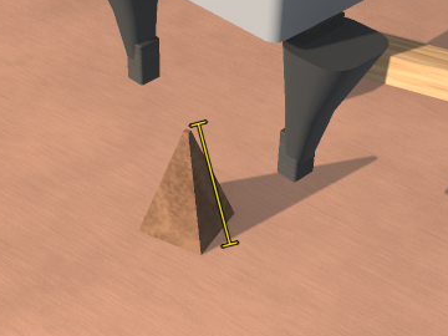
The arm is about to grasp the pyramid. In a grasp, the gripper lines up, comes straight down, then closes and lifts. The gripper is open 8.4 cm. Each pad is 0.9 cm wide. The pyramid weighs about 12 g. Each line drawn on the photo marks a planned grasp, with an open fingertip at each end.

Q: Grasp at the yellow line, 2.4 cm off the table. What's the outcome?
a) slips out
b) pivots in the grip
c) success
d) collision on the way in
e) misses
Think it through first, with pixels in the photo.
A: Open fingertips: (198, 123) and (229, 244)
Way in: clear.
The fingers overlap it by 1.4 cm from their tips.
They meet a corner or a slope.
That's too steep for friction to hold.
Answer: a
